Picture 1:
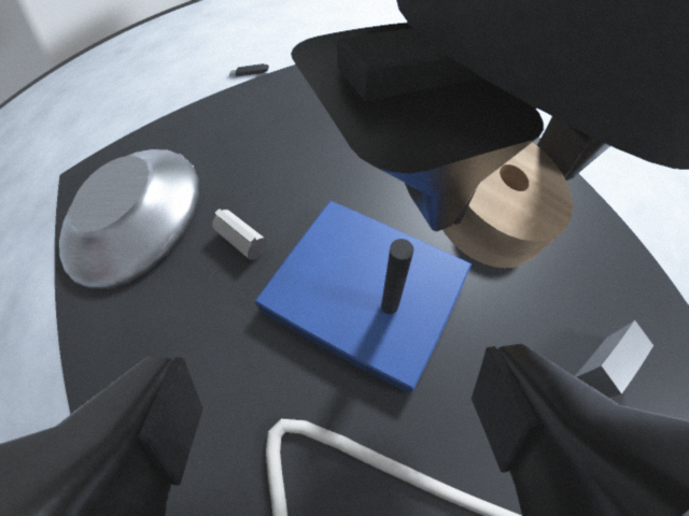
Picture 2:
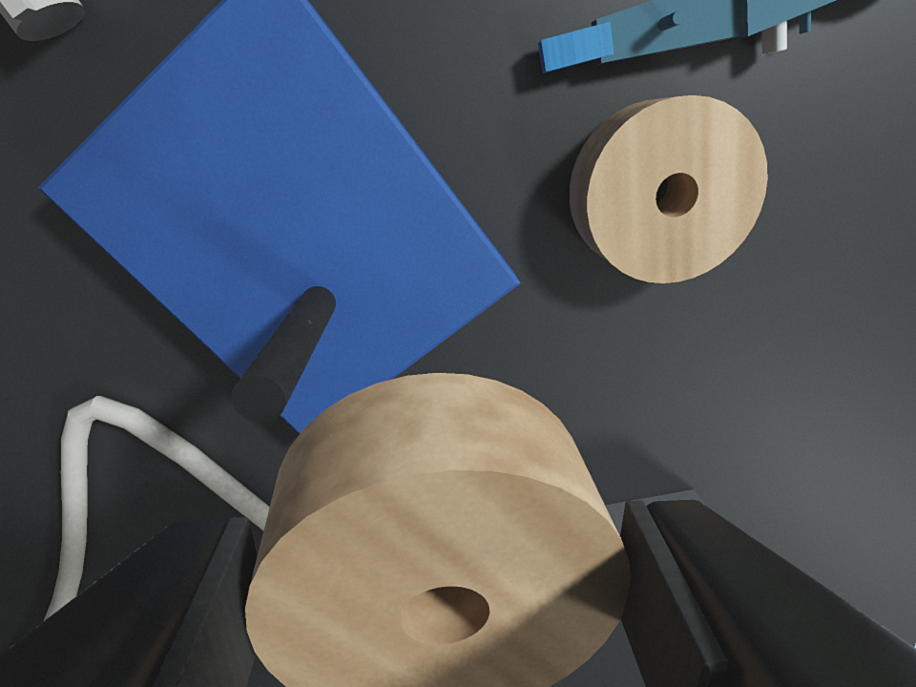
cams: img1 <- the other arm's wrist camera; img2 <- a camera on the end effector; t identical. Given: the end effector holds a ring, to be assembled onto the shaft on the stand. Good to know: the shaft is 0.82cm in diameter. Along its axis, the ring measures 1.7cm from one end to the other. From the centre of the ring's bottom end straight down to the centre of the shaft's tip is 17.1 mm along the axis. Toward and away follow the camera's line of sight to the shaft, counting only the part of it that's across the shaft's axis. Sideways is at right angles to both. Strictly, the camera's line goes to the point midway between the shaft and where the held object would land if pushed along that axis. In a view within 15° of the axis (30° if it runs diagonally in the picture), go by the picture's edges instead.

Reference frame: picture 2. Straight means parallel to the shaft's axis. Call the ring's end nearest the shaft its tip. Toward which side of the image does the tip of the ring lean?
Left
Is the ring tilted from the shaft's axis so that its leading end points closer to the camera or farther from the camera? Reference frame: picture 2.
Closer
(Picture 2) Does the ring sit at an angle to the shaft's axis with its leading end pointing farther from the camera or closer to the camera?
Closer
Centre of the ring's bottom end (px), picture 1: [491, 209]
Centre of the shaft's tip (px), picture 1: [401, 248]
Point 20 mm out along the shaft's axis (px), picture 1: [409, 212]
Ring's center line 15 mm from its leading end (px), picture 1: [512, 181]
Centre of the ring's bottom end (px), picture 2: [432, 501]
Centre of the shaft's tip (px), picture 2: [258, 399]
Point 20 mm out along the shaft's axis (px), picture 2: [210, 476]
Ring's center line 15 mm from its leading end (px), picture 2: [443, 601]
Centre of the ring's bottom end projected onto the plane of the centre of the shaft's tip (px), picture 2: [431, 434]
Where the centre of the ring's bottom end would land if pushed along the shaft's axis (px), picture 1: [476, 239]
